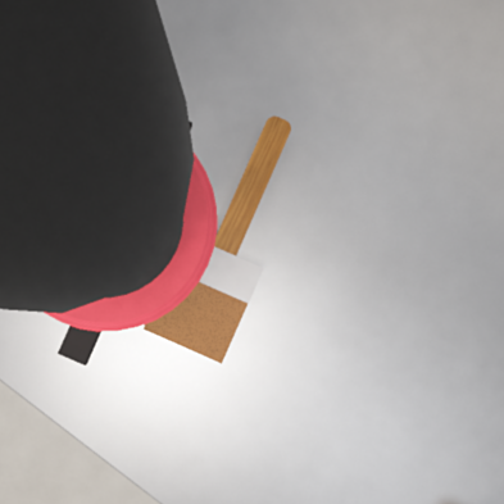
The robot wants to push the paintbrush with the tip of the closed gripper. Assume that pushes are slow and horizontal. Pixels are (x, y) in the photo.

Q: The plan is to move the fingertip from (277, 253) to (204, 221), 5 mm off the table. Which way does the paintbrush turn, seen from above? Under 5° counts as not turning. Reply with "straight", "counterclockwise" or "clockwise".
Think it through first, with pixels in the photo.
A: In the photo, it goes mostly left.
The center of mass is at (219, 259).
The push's line passes above the center of mass.
Pushing left, above the center of mass, turns it counterclockwise.
Answer: counterclockwise
